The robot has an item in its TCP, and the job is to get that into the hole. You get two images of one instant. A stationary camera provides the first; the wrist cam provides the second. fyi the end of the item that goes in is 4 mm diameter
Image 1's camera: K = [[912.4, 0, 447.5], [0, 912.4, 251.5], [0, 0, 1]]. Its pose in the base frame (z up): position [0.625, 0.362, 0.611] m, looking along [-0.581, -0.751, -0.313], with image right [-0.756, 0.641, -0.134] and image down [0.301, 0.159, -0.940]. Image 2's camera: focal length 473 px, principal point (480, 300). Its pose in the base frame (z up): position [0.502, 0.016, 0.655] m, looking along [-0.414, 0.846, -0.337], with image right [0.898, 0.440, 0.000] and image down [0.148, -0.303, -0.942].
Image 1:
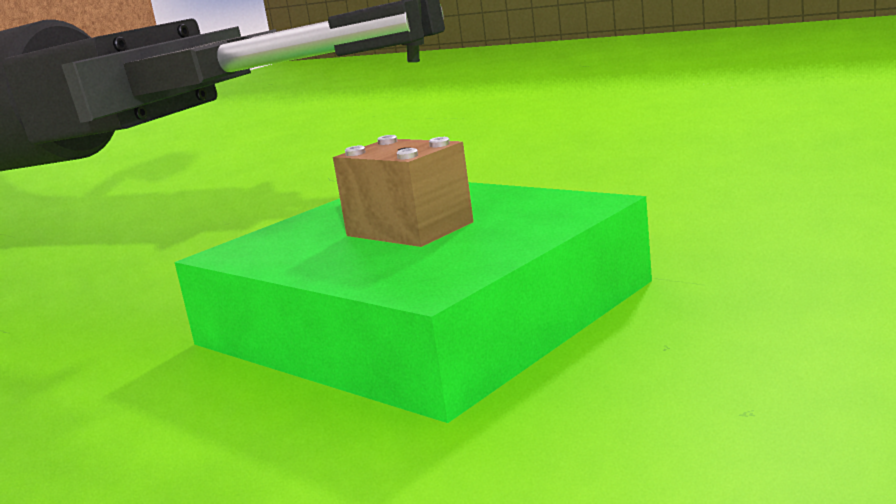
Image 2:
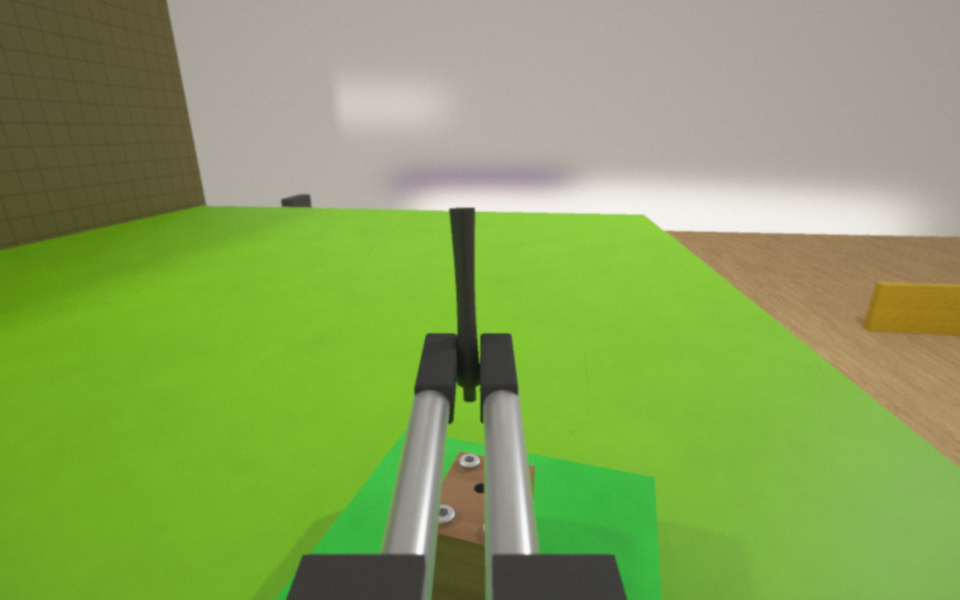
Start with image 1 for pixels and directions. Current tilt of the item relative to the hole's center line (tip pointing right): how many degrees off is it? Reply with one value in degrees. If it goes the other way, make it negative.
-6
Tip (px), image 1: (413, 61)
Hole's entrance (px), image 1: (404, 148)
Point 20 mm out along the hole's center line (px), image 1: (395, 88)
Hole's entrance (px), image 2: (481, 488)
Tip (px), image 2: (469, 399)
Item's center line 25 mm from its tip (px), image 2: (466, 320)
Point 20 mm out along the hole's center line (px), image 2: (481, 433)
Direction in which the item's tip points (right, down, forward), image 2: [0.03, 0.97, 0.24]
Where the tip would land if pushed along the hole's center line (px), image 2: (470, 474)
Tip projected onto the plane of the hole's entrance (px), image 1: (425, 145)

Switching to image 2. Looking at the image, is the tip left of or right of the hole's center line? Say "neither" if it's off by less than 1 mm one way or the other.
Left

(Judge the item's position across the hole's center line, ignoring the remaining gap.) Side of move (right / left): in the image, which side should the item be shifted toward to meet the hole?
Right

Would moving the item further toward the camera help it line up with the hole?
Yes

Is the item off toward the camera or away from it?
away
